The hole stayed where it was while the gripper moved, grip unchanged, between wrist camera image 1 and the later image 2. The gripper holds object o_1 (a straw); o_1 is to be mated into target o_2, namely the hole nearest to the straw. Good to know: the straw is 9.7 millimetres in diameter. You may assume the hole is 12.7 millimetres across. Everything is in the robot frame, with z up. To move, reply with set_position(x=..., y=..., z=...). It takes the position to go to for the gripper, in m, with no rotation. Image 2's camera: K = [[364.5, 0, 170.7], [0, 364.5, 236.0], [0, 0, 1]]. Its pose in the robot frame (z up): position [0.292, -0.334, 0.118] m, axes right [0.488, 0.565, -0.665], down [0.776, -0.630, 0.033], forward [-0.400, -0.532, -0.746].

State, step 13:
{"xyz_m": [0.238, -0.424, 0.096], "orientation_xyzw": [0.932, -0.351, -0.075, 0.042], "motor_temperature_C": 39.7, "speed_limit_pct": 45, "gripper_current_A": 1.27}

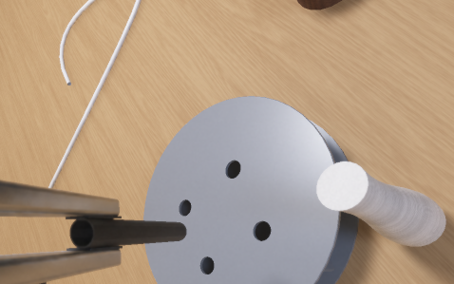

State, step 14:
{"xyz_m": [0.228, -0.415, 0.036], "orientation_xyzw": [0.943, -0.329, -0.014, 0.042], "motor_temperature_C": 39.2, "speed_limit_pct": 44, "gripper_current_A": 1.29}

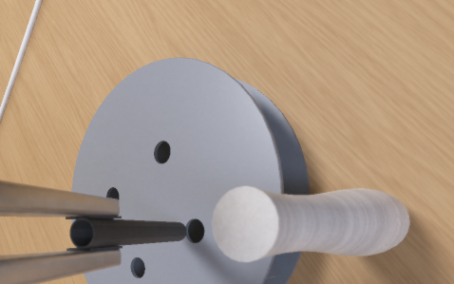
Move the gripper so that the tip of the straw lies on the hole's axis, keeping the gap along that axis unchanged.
set_position(x=0.231, y=-0.412, z=0.036)
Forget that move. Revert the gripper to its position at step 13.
set_position(x=0.238, y=-0.424, z=0.096)
